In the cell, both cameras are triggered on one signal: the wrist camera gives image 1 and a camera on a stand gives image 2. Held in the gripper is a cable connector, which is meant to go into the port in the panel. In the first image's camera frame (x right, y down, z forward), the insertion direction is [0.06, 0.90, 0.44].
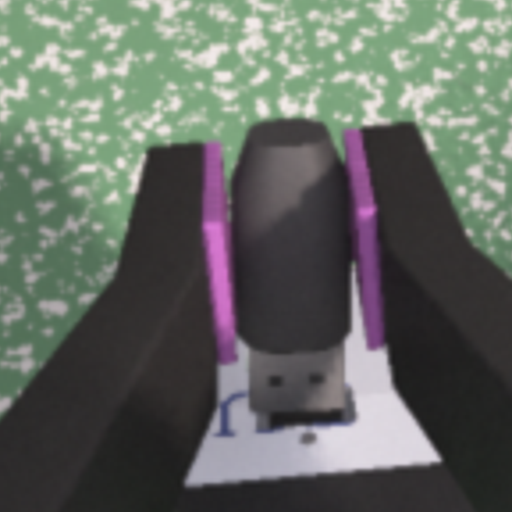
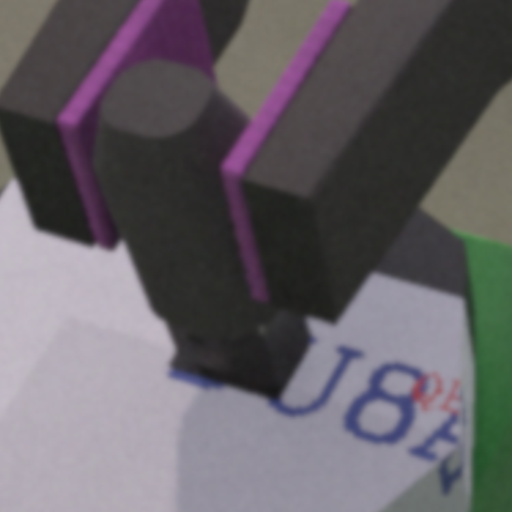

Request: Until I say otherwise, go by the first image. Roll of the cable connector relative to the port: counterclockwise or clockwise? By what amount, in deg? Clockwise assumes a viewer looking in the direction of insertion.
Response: clockwise, 0.6°
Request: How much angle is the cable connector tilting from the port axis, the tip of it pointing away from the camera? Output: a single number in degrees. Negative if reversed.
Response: -0.9
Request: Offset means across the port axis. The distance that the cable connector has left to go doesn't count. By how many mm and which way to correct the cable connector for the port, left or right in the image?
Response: 0.9 mm right
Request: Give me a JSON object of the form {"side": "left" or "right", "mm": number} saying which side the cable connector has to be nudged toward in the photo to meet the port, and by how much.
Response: {"side": "right", "mm": 0.9}
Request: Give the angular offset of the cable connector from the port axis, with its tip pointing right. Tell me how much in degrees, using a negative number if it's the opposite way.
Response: -2.5
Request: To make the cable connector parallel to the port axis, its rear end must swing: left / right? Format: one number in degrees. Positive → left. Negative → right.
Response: 2.5
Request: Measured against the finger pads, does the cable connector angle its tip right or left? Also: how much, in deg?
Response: left, 3.2°
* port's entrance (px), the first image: (305, 408)
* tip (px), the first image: (296, 397)
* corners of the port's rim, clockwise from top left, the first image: (254, 395), (352, 386), (357, 421), (256, 430)
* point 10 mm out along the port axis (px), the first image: (299, 335)
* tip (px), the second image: (245, 347)
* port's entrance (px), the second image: (239, 355)
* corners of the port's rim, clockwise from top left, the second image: (201, 308), (313, 342), (278, 403), (165, 367)
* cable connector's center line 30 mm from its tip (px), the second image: (166, 127)
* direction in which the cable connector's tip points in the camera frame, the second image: [0.25, 0.59, 0.77]
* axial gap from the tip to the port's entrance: 1.6 mm
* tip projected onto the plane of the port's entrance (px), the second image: (248, 357)
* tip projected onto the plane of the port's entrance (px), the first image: (297, 408)
